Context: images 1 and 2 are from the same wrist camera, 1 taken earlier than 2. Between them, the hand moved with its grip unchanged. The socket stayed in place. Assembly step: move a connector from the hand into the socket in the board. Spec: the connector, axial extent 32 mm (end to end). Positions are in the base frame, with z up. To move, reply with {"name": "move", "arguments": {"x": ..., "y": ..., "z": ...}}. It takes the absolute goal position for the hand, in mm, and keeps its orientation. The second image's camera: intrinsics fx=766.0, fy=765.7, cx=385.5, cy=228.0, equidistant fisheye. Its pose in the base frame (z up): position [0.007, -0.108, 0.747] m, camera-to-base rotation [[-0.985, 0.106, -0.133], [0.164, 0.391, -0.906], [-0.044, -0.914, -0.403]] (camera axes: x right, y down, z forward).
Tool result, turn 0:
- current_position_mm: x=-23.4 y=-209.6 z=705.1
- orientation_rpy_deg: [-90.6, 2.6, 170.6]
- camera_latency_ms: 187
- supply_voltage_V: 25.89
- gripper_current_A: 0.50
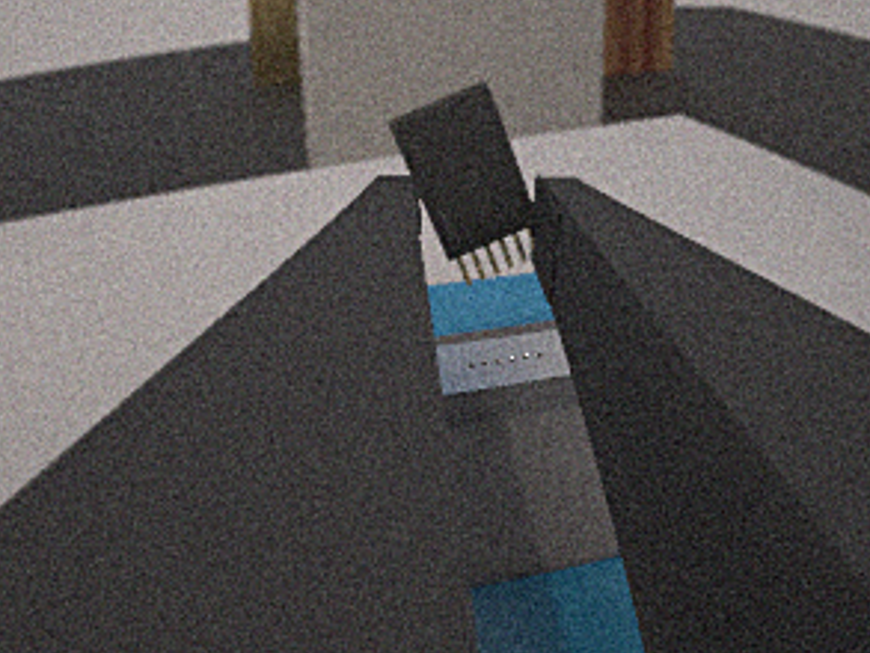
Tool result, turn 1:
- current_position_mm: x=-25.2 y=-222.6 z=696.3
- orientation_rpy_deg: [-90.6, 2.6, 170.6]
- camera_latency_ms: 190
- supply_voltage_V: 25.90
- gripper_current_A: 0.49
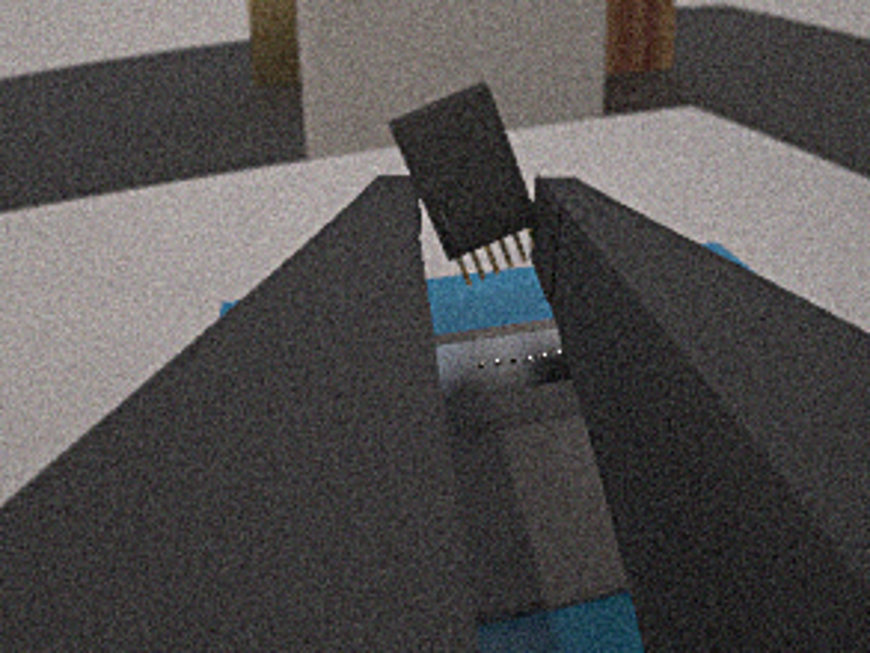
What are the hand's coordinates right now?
x=-25.2 y=-222.6 z=696.3
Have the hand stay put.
{"name": "move", "arguments": {"x": -25.2, "y": -222.6, "z": 696.3}}
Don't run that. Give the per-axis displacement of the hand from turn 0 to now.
x=-1.8 y=-13.0 z=-8.8
